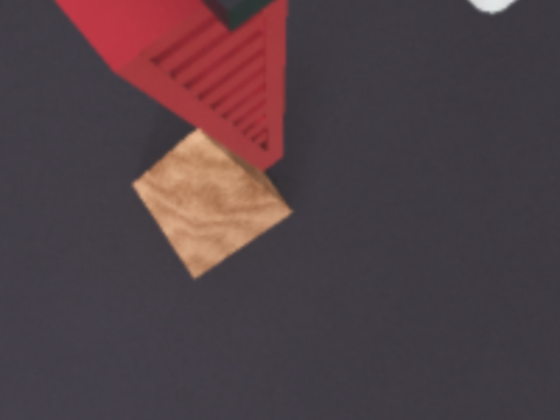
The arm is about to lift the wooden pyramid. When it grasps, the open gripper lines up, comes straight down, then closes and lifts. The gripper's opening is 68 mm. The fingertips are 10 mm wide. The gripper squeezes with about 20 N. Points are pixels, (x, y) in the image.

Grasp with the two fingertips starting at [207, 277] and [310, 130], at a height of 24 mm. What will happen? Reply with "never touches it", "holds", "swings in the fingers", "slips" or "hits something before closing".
slips
